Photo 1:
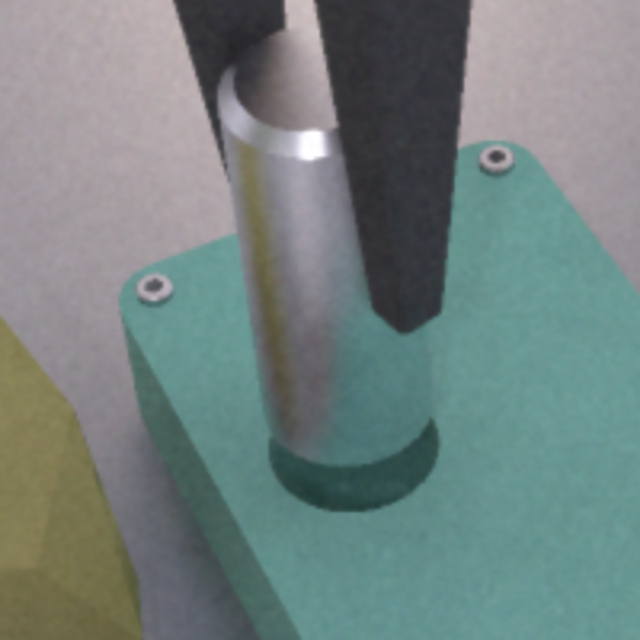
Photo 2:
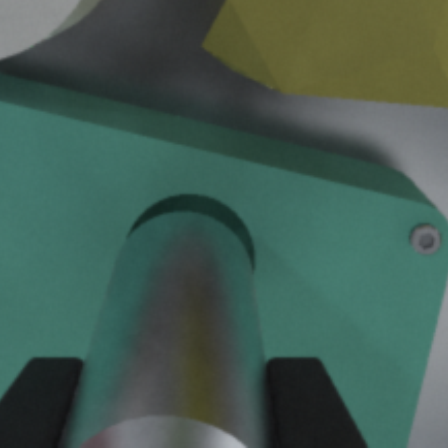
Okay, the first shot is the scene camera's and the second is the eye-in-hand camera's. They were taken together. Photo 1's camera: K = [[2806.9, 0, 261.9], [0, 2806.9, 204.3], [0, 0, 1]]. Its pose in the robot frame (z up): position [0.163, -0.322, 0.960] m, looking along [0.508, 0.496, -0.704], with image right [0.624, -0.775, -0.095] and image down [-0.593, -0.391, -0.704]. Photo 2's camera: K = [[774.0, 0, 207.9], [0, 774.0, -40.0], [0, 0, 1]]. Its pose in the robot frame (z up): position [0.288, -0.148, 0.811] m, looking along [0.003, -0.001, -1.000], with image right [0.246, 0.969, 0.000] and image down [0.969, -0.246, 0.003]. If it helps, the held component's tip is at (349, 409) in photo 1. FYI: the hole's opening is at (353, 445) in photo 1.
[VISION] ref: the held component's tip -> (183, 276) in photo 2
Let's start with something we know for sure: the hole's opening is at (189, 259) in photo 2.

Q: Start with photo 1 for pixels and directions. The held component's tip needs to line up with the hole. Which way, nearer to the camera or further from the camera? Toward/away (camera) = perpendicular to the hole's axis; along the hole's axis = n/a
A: further
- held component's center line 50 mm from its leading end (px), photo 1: (317, 123)
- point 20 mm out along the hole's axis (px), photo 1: (342, 341)
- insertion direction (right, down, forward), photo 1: [0.10, 0.70, 0.70]
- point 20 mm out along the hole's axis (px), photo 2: (185, 315)
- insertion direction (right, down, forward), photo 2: [0.00, 0.00, 1.00]
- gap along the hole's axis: 8.0 mm
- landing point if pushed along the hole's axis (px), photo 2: (184, 257)
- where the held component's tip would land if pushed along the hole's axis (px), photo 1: (354, 450)
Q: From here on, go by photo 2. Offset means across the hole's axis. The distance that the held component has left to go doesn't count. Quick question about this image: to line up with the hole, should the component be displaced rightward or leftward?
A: It should be displaced rightward.
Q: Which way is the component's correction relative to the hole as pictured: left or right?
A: Right
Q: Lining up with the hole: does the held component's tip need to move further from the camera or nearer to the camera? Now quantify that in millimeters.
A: further, 0.4 mm
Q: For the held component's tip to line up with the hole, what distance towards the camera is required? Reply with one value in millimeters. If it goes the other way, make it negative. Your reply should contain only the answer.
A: -0.4
